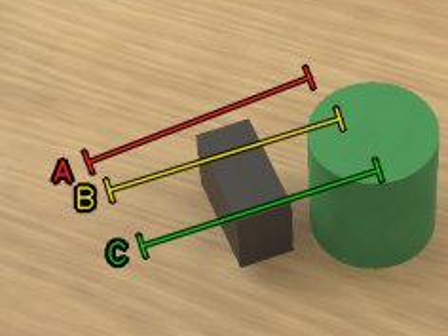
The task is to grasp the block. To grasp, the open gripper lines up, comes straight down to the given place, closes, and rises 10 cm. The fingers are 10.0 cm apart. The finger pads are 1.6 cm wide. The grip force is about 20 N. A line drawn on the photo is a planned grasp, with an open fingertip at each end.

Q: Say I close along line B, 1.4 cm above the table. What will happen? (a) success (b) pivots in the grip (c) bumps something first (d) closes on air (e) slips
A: a
